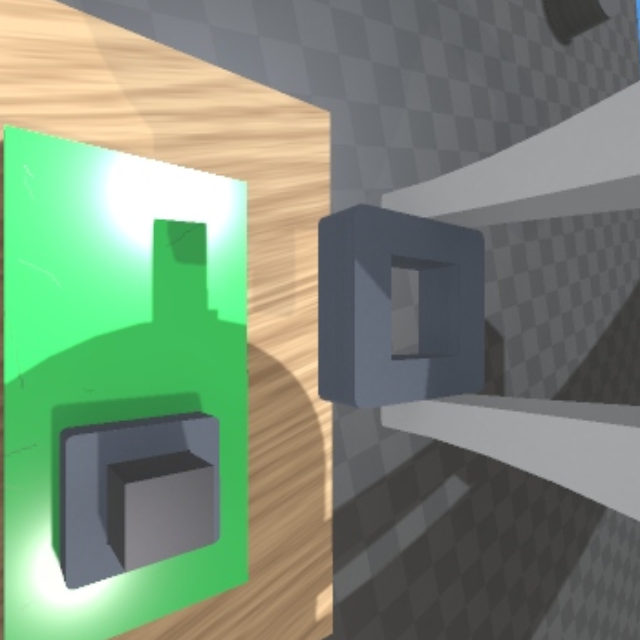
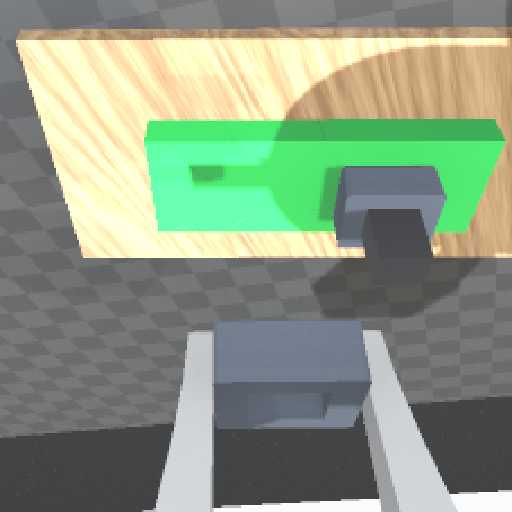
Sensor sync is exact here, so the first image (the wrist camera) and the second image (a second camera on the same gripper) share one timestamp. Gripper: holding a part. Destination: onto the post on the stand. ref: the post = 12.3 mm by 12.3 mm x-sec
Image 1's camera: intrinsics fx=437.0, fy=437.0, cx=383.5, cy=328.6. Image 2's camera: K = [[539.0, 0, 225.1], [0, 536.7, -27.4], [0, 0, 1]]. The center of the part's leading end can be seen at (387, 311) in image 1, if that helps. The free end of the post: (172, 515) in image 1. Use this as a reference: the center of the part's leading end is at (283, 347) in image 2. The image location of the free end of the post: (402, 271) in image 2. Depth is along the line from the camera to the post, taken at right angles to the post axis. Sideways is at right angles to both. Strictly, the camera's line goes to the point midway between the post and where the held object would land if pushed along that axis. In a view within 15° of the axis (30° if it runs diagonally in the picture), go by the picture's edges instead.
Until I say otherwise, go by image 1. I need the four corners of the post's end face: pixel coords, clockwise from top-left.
(125, 484), (213, 465), (214, 543), (125, 572)
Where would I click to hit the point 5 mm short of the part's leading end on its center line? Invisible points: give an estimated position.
(411, 309)
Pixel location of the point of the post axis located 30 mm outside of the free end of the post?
(269, 609)
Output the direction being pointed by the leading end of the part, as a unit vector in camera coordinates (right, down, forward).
[-0.64, 0.00, 0.77]
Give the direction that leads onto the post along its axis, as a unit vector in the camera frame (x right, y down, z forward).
[-0.67, 0.01, 0.74]
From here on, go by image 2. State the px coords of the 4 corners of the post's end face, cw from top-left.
(379, 257), (434, 257), (423, 284), (371, 284)
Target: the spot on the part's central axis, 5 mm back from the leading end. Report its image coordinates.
(286, 382)
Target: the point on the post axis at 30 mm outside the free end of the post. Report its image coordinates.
(445, 439)
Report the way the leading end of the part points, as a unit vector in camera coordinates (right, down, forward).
[-0.01, -0.60, 0.80]
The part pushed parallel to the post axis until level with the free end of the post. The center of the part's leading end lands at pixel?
(274, 217)
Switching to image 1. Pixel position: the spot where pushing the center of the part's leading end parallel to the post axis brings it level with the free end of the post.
(300, 316)
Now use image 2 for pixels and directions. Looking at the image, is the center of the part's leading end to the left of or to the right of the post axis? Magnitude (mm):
left, 25 mm
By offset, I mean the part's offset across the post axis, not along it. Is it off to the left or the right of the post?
left
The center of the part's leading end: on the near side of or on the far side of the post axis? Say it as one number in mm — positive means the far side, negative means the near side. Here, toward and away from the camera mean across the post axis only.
-28
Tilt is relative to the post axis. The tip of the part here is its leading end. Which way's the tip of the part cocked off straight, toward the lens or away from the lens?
Toward
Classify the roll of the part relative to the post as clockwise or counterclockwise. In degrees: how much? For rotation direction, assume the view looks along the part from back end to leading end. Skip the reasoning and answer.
0°
